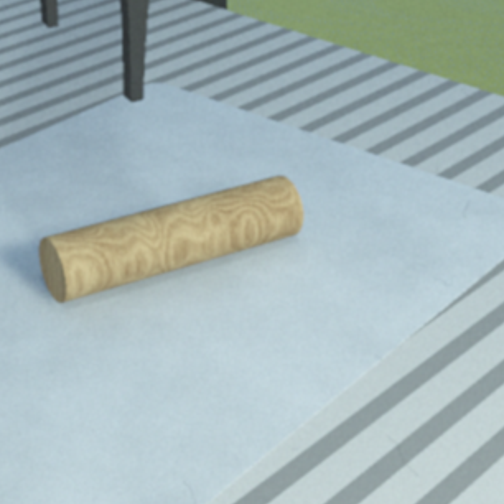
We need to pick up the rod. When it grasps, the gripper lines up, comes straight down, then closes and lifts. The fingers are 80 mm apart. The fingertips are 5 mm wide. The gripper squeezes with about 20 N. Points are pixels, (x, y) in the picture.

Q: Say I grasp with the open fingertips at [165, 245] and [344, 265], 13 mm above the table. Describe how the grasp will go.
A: A finger hits the rod on the way in.
